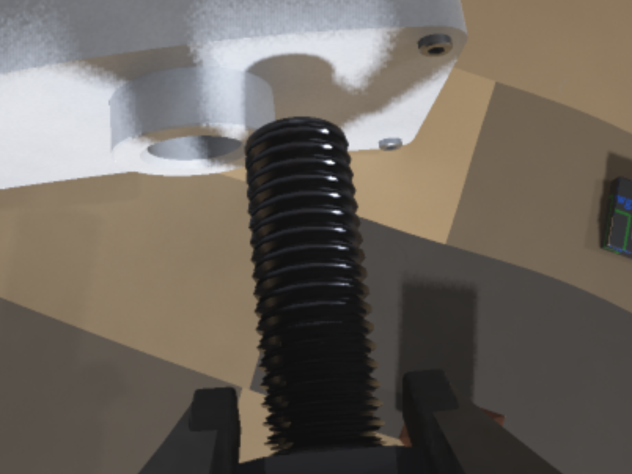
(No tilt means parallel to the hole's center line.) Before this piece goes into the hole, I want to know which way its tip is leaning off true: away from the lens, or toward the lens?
Away from the lens

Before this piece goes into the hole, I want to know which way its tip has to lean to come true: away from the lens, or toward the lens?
Toward the lens

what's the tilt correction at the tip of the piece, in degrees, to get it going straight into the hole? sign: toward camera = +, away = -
+14°

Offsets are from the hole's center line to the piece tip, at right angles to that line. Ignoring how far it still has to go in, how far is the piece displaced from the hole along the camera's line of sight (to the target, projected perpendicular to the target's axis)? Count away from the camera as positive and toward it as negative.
-18.2 mm

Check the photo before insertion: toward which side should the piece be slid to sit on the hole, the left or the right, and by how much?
The left, 16.5 mm
